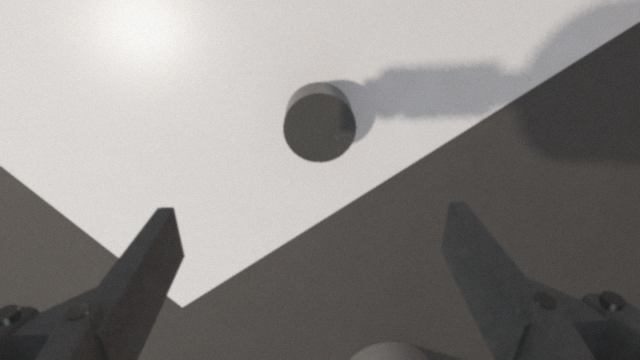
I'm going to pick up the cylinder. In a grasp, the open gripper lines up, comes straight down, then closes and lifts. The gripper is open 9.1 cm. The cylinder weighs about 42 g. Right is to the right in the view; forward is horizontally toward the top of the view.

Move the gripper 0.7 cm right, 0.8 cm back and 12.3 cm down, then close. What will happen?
It's held firmly, and lifts cleanly.
